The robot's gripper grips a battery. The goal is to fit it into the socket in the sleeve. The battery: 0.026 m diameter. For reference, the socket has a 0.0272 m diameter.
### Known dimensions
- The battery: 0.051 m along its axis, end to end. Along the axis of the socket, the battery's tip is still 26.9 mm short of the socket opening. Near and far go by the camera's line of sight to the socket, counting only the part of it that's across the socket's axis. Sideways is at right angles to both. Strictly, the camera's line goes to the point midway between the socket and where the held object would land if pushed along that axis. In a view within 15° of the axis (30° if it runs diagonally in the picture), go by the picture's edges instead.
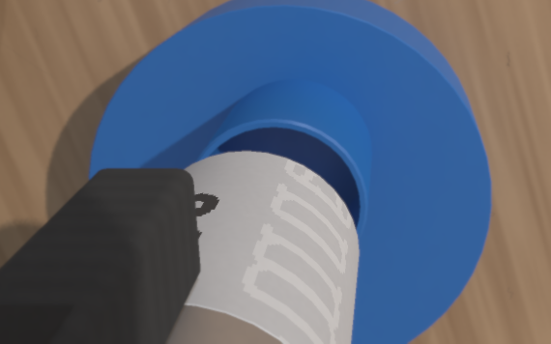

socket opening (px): (276, 205)
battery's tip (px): (252, 249)
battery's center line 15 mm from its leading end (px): (221, 329)
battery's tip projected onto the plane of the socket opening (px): (286, 160)
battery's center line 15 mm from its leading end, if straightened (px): (221, 329)
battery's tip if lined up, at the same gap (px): (240, 306)
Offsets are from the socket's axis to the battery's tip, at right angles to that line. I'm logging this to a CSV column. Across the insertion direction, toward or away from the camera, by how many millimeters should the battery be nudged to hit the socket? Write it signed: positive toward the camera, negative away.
-8
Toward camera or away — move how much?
8 mm away from the camera.
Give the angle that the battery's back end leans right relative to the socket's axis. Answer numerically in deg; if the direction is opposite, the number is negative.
0
